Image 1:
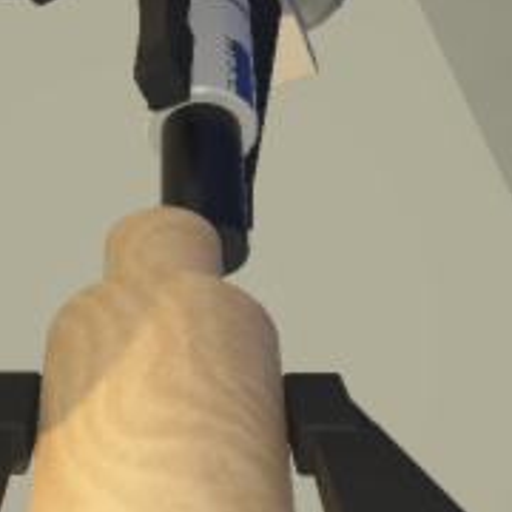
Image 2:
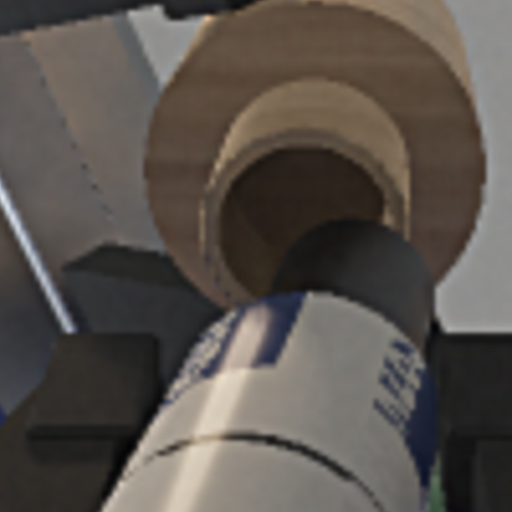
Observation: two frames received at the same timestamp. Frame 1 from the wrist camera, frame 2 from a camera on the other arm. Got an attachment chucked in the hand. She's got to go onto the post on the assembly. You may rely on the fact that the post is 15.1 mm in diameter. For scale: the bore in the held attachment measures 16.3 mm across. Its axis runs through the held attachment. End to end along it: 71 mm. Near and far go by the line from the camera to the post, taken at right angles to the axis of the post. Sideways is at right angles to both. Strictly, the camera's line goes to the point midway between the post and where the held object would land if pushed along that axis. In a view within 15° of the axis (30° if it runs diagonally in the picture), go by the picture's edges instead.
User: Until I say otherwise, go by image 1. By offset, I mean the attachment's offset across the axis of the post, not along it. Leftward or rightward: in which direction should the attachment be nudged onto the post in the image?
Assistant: Rightward

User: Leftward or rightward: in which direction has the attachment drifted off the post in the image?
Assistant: Leftward

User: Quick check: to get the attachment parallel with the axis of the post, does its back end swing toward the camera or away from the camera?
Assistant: Away

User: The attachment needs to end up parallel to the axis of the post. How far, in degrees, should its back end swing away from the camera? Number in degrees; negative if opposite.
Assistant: 6

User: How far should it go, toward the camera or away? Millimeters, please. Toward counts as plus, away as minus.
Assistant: -2.3 mm

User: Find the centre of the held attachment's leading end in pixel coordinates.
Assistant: (163, 249)

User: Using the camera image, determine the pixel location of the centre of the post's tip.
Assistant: (205, 252)

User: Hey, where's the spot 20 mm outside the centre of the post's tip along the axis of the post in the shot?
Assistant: (208, 348)

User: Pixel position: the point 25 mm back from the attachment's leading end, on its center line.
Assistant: (162, 362)

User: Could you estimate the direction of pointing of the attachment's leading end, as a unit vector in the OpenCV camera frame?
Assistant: [0.00, -0.74, 0.67]

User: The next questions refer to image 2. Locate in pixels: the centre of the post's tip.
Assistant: (354, 295)

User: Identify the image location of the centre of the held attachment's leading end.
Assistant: (304, 230)

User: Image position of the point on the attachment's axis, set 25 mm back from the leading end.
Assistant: (315, 168)

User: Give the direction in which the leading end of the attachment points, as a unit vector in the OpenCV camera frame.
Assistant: [-0.05, 0.32, -0.95]

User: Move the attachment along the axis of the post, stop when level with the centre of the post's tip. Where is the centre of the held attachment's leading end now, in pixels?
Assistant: (302, 234)

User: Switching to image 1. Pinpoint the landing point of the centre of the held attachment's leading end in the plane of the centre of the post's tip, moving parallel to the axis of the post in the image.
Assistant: (163, 244)

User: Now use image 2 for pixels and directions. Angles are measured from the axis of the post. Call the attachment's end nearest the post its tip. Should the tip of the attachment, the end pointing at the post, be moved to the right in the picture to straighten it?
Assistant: No

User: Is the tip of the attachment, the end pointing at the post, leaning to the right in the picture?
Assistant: Yes
